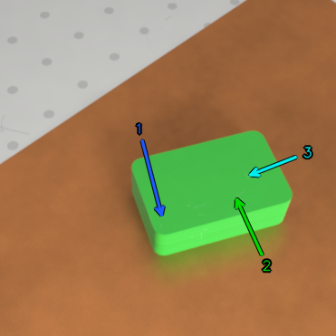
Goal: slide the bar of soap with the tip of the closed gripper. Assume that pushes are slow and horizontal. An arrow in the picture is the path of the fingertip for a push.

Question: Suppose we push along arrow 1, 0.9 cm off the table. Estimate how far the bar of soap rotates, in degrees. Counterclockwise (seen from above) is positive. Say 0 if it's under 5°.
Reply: 34
